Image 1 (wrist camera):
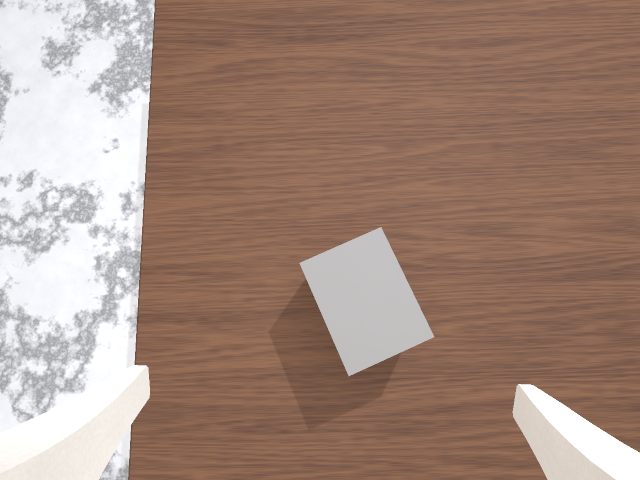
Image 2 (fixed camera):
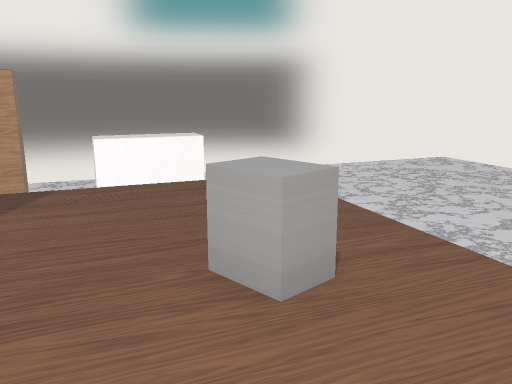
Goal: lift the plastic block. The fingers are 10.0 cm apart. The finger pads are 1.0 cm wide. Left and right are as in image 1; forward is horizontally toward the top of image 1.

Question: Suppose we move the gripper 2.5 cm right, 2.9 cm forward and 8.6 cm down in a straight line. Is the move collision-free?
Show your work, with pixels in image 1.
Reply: Path of the gripper's tip: [329, 389] to [382, 299]
Height above the table: 20.0 cm to 11.3 cm
Nothing is in the way.
Answer: Yes.
